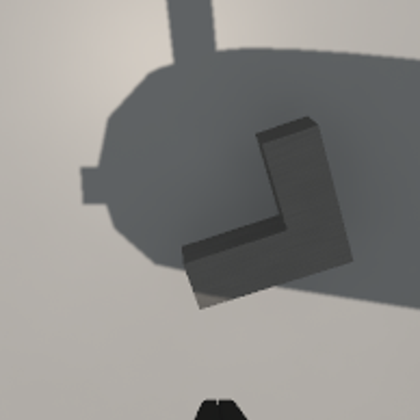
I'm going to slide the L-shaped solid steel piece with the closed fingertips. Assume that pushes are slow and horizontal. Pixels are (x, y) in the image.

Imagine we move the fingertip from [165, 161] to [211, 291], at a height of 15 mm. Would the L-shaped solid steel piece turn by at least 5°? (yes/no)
yes

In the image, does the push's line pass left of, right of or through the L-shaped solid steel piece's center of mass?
Left of it

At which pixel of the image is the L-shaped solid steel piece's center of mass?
[276, 225]

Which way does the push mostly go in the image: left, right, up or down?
down
